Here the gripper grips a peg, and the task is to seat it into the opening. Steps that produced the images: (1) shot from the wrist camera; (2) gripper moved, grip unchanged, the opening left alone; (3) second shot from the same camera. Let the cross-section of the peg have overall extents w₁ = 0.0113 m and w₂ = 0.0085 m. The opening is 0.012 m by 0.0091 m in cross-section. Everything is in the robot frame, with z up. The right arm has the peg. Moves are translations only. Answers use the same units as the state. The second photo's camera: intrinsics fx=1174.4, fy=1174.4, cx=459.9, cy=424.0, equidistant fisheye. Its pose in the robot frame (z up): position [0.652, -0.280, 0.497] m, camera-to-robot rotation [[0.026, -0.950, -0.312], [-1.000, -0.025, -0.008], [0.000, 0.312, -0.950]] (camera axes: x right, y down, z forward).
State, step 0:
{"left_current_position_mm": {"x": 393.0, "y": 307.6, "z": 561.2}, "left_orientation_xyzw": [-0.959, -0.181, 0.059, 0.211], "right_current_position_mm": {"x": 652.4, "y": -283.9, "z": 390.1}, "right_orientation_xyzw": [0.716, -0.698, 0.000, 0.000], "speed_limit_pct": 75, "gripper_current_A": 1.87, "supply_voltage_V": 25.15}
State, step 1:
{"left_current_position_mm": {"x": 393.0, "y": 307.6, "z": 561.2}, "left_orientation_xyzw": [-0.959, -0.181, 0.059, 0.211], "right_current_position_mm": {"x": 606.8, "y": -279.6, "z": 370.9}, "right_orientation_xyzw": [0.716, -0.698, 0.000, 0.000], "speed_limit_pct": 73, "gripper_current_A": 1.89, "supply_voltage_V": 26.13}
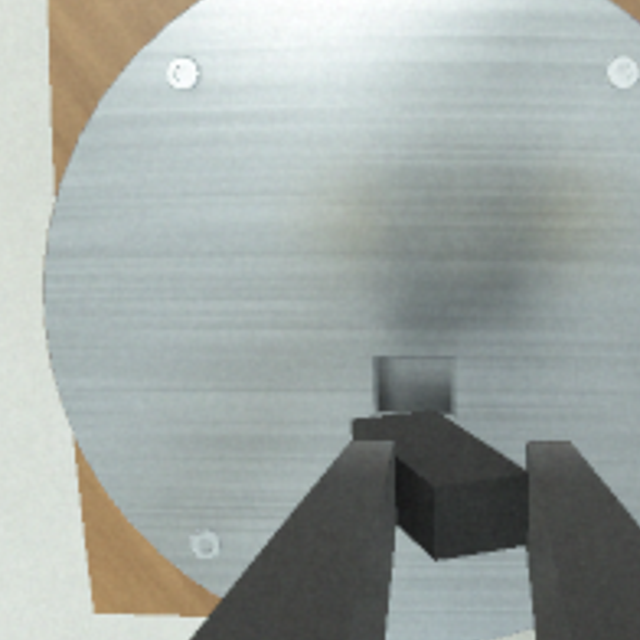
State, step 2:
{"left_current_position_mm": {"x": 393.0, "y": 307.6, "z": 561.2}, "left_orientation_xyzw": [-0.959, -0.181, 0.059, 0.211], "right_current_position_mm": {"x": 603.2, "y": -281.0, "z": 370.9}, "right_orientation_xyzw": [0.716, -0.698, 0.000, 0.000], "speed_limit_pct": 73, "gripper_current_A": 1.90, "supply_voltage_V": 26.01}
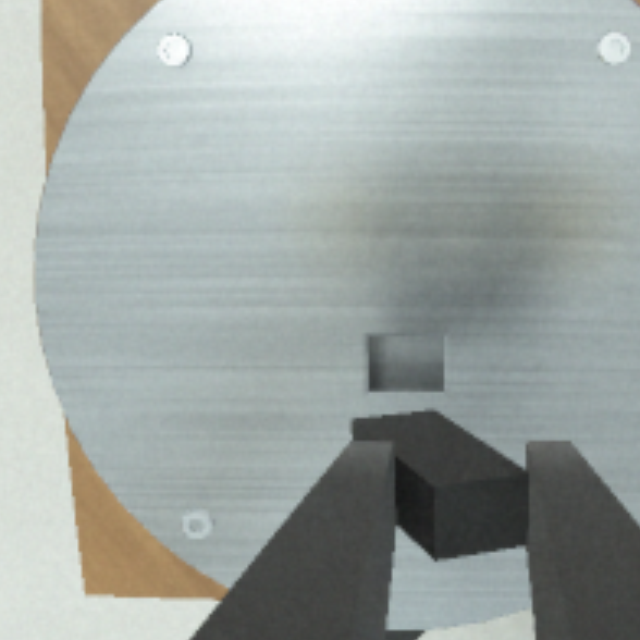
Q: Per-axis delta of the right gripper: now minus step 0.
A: {"x": -49.2, "y": 2.9, "z": -19.2}

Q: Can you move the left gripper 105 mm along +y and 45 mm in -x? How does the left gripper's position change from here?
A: {"x": -45.0, "y": 105.0, "z": 0.0}
